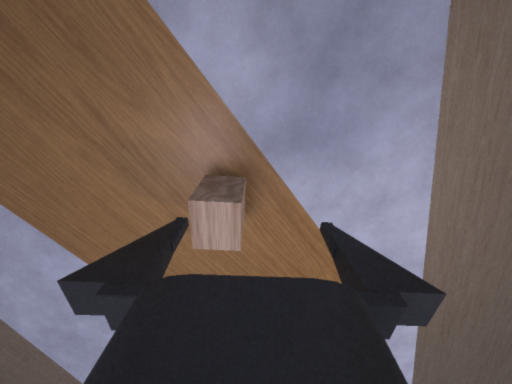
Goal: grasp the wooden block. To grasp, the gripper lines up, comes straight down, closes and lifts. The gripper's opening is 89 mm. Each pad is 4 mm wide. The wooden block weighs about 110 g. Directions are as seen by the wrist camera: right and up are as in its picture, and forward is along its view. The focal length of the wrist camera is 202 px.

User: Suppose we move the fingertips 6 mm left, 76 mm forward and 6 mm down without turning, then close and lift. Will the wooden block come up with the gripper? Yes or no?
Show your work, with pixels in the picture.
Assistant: Open fingertips: (207, 217) and (291, 219)
Their height above the table: 49 mm
Way in: a finger hits the wooden block at (202, 223).
Answer: No

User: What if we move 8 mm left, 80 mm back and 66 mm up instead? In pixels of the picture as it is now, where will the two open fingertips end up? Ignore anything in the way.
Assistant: (65, 27) and (381, 39)

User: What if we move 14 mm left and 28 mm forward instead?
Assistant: (183, 216) and (292, 220)
